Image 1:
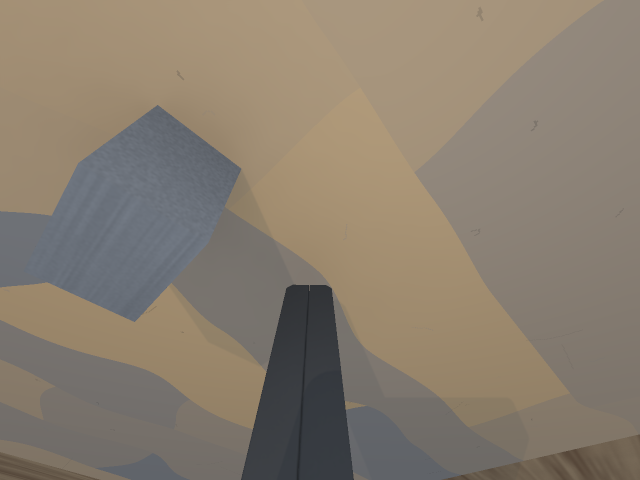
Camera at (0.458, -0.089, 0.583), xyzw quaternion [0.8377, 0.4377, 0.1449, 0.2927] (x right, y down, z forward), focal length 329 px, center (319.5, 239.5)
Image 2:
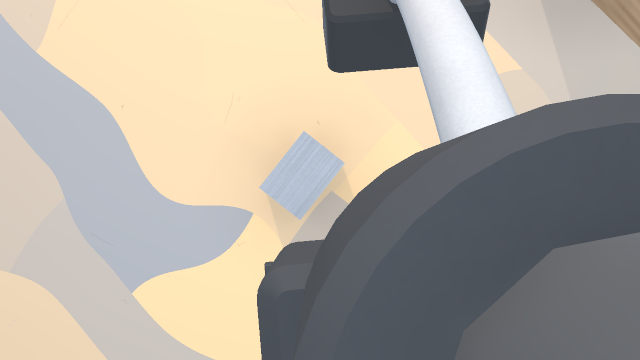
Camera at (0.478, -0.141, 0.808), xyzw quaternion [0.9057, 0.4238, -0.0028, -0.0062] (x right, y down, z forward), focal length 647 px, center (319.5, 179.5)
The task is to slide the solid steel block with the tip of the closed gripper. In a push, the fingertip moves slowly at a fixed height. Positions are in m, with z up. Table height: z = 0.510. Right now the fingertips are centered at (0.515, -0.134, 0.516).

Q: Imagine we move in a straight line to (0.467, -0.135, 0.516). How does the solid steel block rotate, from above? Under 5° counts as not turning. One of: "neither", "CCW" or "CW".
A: CCW
